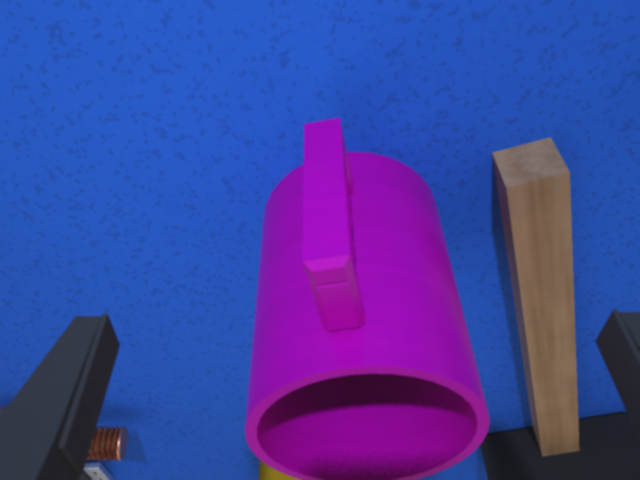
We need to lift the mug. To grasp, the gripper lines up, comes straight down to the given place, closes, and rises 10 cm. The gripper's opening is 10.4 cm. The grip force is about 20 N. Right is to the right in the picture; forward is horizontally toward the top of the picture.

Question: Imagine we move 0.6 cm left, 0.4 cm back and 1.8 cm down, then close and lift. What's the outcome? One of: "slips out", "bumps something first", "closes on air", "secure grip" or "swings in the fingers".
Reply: closes on air

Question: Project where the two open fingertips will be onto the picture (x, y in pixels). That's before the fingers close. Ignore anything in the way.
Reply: (113, 277) and (546, 274)
